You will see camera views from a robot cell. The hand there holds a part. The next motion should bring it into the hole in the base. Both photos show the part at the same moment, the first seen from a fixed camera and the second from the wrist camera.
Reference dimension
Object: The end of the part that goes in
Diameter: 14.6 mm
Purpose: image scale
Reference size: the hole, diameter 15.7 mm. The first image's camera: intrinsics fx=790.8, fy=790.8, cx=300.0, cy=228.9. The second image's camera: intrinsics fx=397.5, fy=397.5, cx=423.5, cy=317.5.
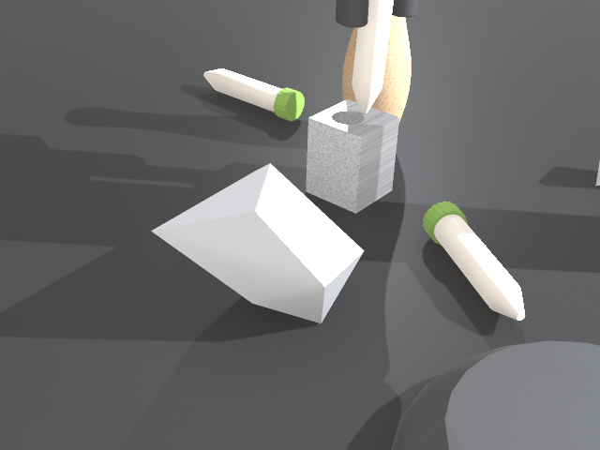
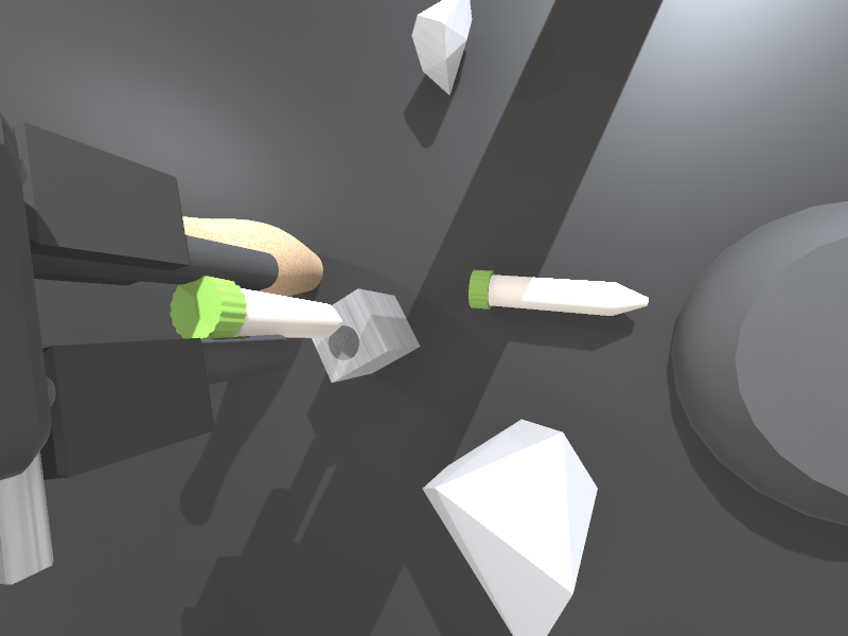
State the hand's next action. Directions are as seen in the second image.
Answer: Swing the part's back end 2° toward the bottom of the picture, pivoting on its tip. Move the part 9.2 mm toward the bottom of the picture and 1.4 mm toward the viewer. Then guide it straight in.
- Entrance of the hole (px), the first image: (348, 117)
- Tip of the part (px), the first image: (363, 111)
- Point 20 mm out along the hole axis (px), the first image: (350, 78)
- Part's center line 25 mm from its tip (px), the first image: (369, 62)
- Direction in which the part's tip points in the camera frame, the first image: [-0.07, 0.85, 0.53]
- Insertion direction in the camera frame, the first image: [-0.03, 0.85, 0.53]
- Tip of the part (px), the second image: (339, 322)
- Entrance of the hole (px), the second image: (343, 342)
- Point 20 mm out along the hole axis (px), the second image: (317, 344)
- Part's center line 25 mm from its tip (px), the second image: (305, 319)
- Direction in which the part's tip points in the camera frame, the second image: [0.32, 0.06, 0.95]
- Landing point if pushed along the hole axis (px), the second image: (340, 322)
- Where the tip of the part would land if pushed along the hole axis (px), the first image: (363, 114)
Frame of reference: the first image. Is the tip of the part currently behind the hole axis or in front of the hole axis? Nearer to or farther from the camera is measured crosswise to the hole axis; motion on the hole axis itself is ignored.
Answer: Behind
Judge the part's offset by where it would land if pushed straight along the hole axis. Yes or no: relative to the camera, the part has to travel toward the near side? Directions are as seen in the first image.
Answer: Yes
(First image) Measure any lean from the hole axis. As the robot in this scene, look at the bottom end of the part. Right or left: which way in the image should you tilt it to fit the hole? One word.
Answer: right
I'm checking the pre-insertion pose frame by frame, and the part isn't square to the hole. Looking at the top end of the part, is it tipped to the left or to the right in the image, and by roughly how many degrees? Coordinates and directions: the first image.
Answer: To the right, about 2°
